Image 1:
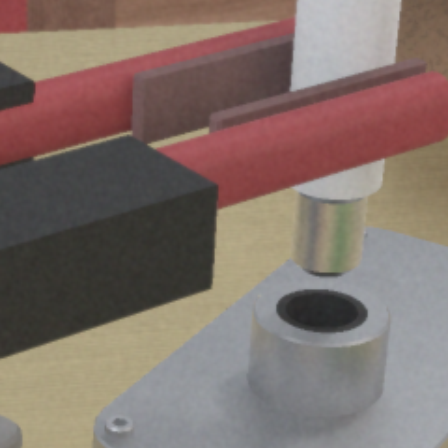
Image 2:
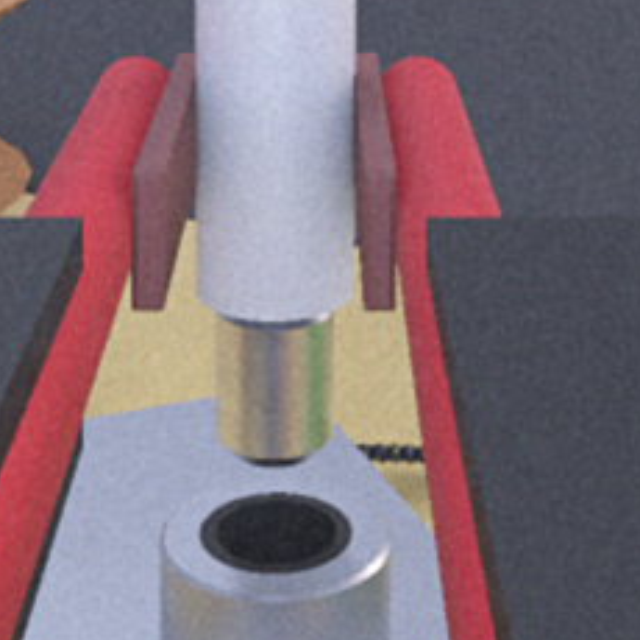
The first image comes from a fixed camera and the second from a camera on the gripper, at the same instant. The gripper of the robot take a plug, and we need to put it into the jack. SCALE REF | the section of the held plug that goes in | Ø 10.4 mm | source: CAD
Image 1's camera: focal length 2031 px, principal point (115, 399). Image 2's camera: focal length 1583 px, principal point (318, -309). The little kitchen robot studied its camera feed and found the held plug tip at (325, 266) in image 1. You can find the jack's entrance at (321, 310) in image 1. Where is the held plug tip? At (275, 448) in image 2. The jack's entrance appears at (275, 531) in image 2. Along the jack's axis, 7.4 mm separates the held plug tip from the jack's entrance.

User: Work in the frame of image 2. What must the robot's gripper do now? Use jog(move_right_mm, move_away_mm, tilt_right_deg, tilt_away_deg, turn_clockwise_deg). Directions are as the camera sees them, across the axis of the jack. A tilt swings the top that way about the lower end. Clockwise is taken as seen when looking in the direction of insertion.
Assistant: jog(0.1, 0.1, 0, 0, 0)
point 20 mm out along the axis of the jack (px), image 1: (333, 187)
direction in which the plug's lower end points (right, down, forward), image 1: [-0.03, 0.86, 0.51]
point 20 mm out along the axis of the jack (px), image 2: (276, 305)
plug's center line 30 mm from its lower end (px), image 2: (275, 108)
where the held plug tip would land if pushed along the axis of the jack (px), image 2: (275, 532)
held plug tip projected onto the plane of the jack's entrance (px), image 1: (320, 310)
